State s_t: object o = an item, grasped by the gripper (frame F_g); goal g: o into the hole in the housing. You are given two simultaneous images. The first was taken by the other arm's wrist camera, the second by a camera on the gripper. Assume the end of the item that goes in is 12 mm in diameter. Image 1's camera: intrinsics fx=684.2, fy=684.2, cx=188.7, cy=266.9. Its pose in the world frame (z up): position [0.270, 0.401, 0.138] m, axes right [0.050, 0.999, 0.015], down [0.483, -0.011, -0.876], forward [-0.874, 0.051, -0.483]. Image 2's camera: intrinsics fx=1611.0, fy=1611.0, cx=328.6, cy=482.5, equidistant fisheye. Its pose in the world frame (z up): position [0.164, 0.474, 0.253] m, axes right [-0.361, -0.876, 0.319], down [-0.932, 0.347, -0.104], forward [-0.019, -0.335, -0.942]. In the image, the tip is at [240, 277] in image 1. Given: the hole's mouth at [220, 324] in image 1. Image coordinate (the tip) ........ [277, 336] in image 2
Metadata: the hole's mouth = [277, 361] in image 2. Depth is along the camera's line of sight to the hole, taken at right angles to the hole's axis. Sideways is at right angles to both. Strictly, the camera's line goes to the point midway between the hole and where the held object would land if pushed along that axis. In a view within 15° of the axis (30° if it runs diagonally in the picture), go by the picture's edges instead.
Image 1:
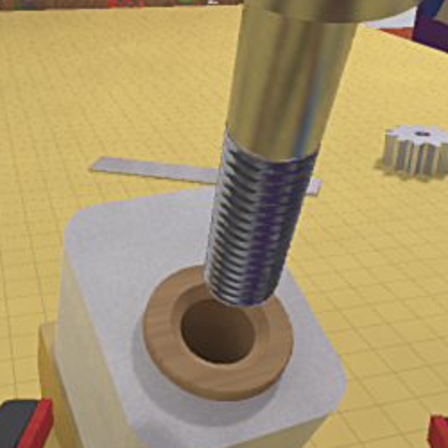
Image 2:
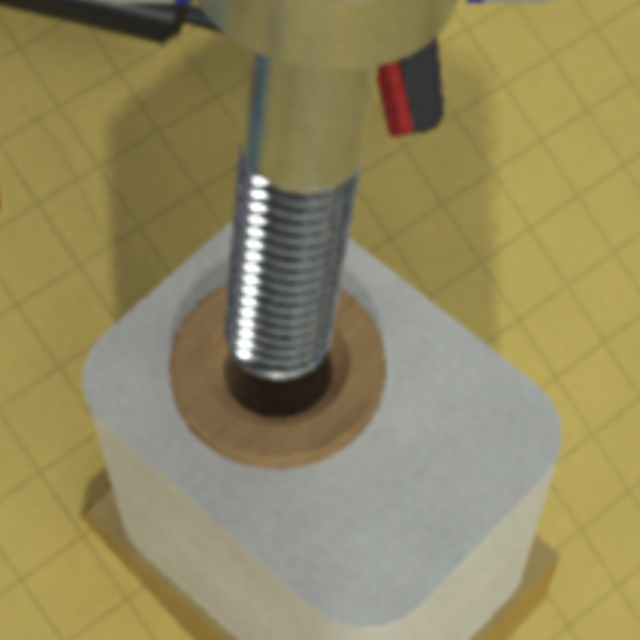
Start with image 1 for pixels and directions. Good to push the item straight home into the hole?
No. Tilt the item's back end 6° right and 5° to the far side, pivoting on its tip. Shift the item 2.5 mm to the near side. Then guide it straight in.
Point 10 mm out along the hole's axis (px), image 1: [235, 290]
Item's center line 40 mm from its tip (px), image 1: [287, 71]
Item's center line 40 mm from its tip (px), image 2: [309, 87]
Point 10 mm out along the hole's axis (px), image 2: [274, 317]
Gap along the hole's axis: 10.1 mm
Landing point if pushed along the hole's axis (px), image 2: [279, 380]
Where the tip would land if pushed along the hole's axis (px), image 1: [225, 313]
